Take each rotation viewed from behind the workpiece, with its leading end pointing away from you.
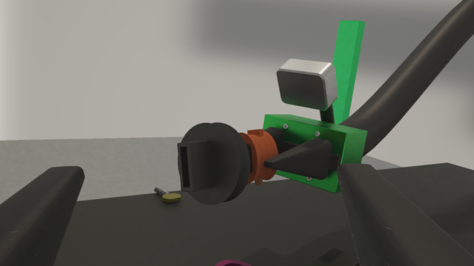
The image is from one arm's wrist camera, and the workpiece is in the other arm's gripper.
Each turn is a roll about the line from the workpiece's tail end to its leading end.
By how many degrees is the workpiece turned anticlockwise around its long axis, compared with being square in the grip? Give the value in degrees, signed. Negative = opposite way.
-17
